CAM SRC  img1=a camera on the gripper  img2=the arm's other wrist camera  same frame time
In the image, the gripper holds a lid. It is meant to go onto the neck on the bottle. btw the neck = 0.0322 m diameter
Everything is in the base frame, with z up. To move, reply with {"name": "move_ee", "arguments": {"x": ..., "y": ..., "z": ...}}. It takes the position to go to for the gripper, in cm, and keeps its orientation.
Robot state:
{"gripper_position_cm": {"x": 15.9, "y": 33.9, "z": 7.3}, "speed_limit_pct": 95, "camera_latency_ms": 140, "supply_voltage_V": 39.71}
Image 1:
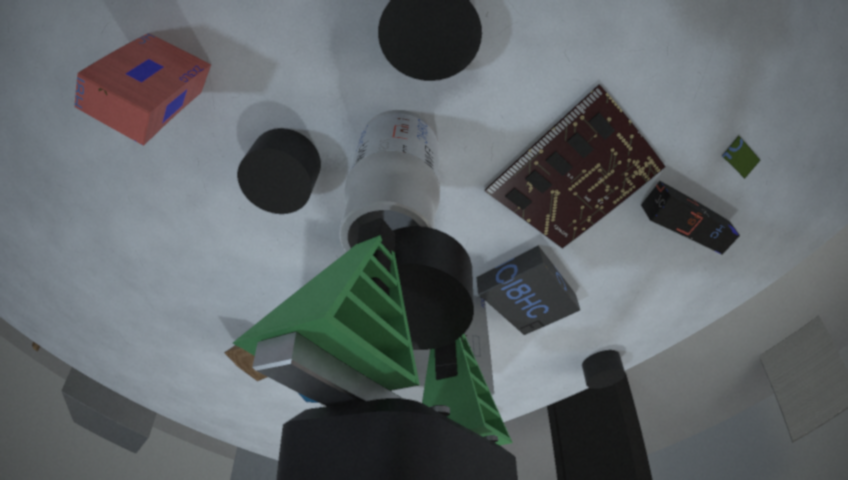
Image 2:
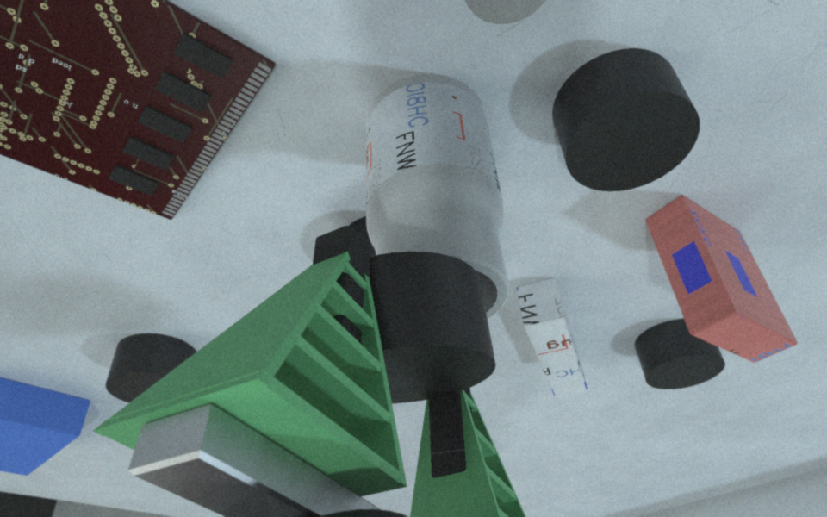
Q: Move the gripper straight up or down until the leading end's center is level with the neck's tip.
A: {"name": "move_ee", "arguments": {"x": 15.9, "y": 33.9, "z": 6.9}}

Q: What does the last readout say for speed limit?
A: 95%
